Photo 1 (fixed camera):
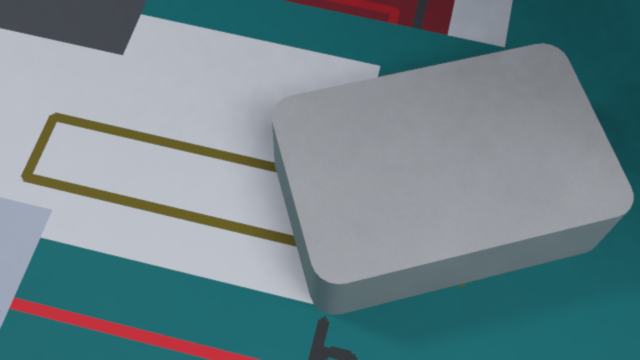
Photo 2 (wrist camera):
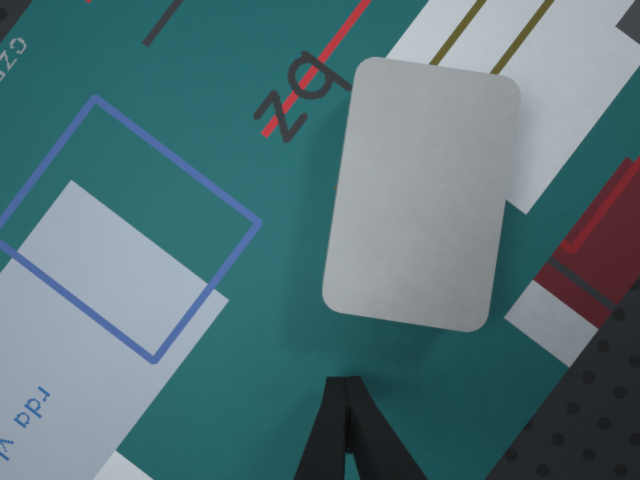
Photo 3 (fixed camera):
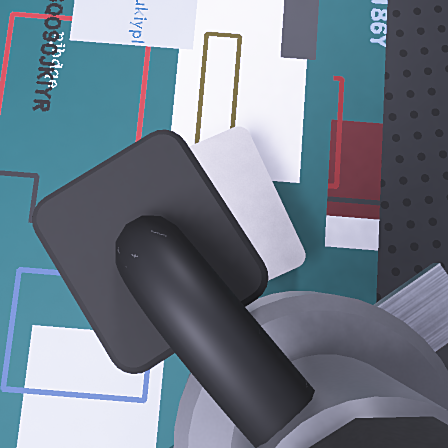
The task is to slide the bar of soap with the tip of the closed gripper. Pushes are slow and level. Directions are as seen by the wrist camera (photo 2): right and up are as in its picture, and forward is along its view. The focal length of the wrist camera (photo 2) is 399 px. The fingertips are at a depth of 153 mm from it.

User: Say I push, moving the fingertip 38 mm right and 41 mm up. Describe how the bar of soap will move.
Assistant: It slides, and turns counterclockwise by about 15° (seen from above).

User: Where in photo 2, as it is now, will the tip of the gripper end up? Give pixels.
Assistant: (443, 288)

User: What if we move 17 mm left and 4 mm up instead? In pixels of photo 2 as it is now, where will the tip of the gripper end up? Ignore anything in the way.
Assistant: (300, 384)

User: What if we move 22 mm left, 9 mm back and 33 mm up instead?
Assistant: (284, 315)

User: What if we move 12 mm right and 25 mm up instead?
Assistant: (375, 330)

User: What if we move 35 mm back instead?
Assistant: (351, 442)

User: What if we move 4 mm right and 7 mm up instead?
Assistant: (353, 377)
